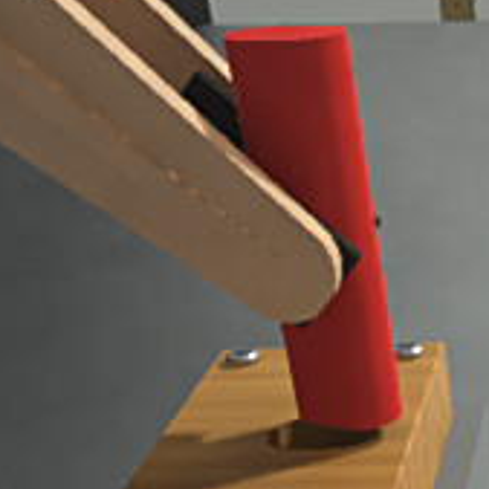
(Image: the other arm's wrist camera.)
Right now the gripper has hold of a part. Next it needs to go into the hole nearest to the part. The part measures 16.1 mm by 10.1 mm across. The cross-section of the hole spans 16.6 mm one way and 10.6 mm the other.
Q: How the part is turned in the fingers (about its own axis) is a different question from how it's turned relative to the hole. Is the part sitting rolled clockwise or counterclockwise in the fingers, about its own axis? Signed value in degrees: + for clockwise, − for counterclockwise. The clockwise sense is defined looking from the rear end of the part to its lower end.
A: 22
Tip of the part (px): [350, 411]
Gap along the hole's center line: 3 mm
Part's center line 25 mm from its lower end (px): [321, 243]
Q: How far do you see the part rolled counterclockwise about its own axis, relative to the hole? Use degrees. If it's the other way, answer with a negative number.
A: -22
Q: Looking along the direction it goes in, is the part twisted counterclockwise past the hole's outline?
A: No.
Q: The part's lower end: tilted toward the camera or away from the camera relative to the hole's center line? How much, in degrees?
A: 0°
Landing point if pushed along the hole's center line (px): [353, 430]
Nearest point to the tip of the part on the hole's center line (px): [319, 414]
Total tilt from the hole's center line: 0°
